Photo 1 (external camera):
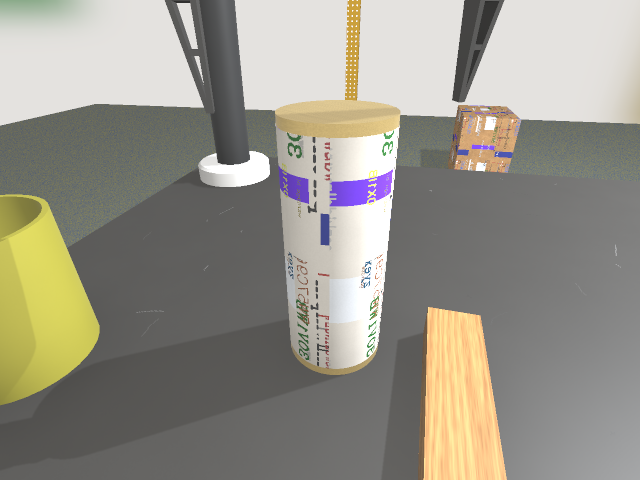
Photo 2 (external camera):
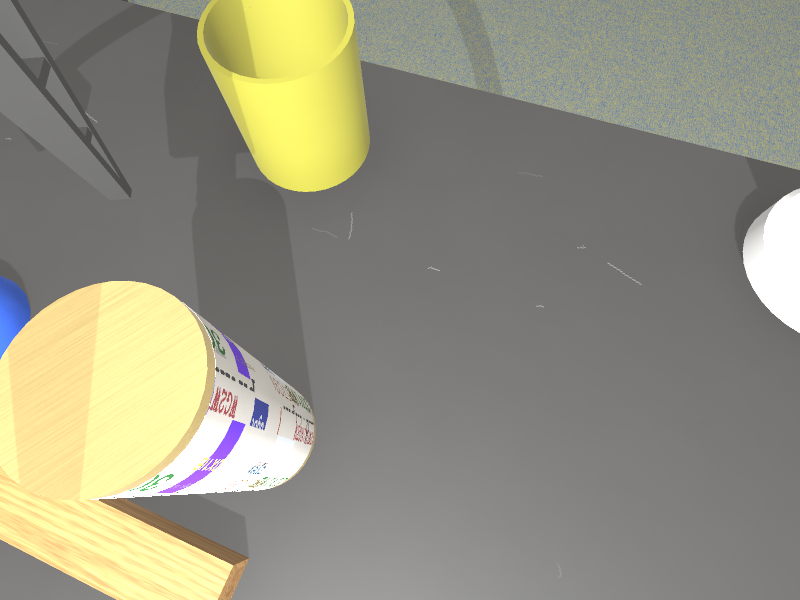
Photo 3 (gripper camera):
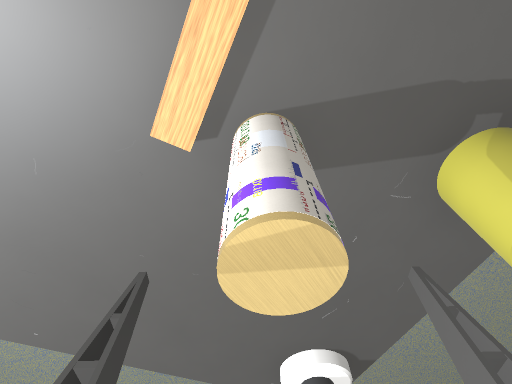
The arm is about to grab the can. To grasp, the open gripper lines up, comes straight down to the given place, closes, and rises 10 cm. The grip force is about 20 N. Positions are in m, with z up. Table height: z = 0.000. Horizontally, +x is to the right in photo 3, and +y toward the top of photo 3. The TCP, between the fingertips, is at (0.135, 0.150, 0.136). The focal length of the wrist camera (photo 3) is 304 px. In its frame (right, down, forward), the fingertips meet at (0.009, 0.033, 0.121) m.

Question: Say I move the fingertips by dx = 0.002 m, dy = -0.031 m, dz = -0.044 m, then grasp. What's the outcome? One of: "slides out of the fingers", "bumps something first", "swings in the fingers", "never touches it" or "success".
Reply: slides out of the fingers
